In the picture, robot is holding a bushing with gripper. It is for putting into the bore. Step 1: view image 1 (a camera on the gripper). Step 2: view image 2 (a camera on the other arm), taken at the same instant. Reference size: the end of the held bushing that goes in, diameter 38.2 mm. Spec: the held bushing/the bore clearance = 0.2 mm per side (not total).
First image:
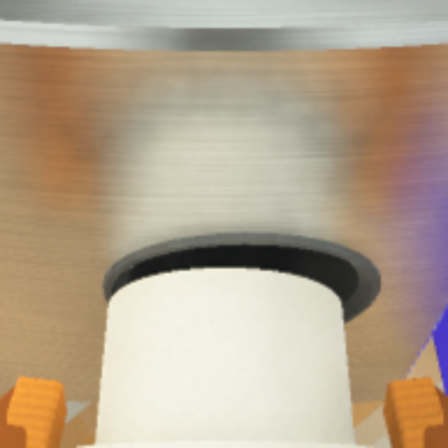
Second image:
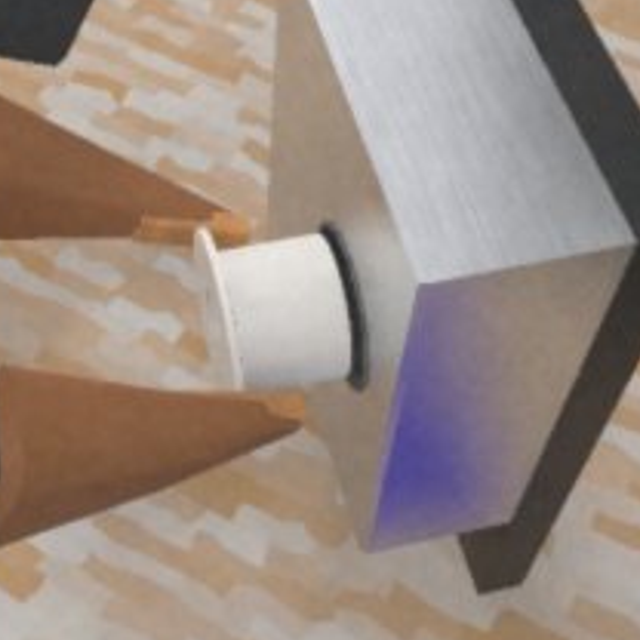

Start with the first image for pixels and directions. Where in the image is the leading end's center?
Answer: (225, 315)

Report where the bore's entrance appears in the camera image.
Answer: (242, 300)

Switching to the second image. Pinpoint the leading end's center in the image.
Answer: (329, 304)

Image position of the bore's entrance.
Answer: (339, 306)

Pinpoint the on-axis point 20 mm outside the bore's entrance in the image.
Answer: (264, 321)

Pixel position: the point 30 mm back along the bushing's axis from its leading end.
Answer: (218, 326)

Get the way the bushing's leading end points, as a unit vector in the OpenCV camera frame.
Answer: [0.97, -0.18, 0.16]

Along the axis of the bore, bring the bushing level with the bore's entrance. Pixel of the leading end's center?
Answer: (335, 303)

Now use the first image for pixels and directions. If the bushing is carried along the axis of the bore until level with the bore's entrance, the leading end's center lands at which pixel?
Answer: (225, 307)

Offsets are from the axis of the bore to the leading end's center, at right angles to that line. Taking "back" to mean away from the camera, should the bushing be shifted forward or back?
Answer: forward

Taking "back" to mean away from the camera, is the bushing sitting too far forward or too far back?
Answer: too far back

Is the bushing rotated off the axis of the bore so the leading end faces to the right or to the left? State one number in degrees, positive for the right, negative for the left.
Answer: 0

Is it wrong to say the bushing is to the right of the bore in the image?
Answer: Yes

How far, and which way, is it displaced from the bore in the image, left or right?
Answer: 2.8 mm left

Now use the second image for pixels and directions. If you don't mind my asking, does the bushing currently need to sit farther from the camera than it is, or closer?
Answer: closer

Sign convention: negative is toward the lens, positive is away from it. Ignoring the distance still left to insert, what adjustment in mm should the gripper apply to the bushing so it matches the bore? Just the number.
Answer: -3.9

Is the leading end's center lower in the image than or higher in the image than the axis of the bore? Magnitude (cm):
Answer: Higher, 0.08 cm

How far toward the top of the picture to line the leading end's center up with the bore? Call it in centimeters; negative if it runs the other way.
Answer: -0.08
